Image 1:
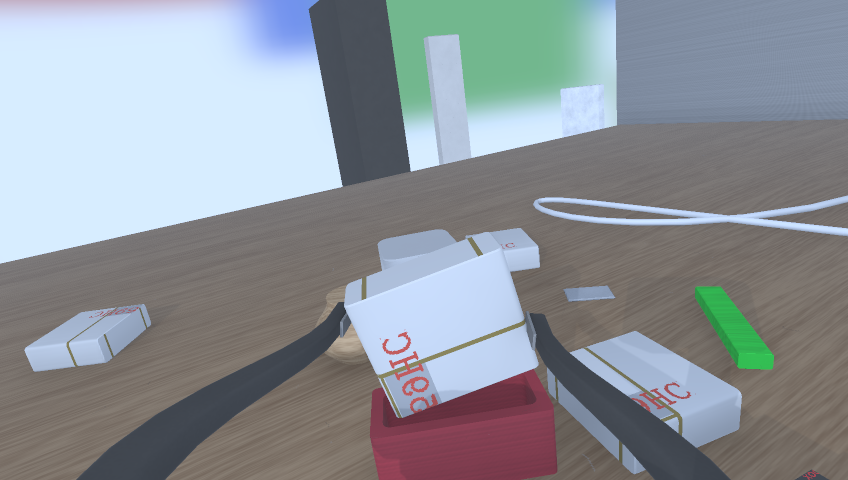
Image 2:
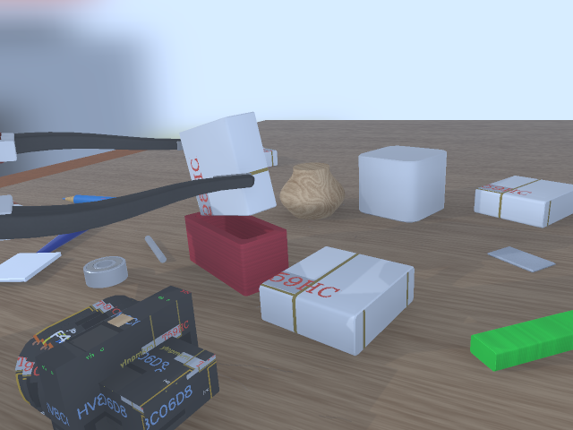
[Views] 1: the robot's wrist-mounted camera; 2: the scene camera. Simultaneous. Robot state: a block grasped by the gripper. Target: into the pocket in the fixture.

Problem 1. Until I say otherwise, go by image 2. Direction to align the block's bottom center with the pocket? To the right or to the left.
left
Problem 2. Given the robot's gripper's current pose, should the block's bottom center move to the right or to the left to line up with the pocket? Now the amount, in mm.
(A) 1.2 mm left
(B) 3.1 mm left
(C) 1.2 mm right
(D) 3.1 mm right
B
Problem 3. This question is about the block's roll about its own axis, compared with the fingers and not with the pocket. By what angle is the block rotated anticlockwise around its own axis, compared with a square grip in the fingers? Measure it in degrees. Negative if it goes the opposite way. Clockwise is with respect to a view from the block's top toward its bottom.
13
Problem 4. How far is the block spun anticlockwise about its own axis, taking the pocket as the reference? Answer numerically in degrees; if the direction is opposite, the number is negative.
2
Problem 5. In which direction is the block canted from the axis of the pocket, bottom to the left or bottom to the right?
right
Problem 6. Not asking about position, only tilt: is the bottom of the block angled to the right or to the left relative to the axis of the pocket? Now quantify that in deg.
right, 9°
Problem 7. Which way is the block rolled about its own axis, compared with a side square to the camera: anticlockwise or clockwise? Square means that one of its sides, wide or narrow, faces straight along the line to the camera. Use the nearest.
anticlockwise
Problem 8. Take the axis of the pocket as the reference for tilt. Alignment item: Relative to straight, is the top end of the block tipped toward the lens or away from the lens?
The top end is tipped 9° away from the lens.
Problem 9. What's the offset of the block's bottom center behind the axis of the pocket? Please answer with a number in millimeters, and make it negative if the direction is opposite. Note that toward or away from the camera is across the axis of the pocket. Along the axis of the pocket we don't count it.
-2.6
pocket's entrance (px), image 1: (457, 398)
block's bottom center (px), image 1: (463, 378)
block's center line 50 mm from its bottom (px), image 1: (421, 270)
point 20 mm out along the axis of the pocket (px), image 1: (451, 354)
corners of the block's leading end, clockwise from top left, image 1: (395, 388), (523, 340), (539, 366), (398, 419)
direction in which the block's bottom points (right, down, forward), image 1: [0.33, 0.88, 0.35]
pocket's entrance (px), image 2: (232, 222)
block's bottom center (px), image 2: (236, 210)
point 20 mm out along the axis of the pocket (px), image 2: (229, 189)
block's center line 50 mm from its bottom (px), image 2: (214, 125)
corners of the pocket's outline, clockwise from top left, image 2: (193, 215), (223, 208), (276, 230), (243, 240)
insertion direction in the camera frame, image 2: [0.06, 0.95, 0.30]
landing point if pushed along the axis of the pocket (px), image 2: (237, 223)
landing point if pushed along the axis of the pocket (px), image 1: (465, 394)
